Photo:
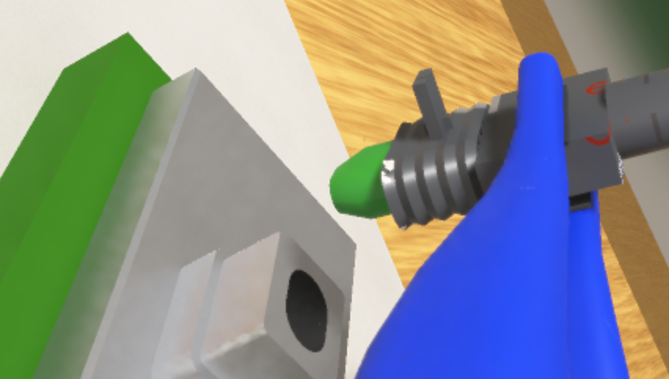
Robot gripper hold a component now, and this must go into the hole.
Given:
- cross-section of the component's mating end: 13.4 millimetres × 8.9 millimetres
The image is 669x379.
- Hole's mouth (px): [307, 310]
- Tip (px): [340, 189]
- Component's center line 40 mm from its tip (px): [599, 125]
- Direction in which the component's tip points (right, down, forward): [-0.96, 0.25, 0.13]
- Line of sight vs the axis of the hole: 62°
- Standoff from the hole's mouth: 16.3 mm
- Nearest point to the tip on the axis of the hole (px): [395, 265]

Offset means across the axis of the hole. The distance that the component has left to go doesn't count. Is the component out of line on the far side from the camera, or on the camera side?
On the camera side, 6.3 mm.

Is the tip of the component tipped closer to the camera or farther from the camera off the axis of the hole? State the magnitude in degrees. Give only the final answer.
Closer, 3°

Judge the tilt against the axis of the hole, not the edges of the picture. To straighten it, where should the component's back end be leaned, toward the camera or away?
It should be leaned toward the camera.

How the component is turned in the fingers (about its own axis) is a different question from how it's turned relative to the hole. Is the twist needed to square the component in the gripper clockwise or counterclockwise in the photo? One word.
counterclockwise

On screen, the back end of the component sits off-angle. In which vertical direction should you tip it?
Up

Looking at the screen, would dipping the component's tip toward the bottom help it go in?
Yes

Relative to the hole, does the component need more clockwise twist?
No.

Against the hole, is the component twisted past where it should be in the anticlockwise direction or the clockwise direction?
clockwise
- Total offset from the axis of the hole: 15.4 mm
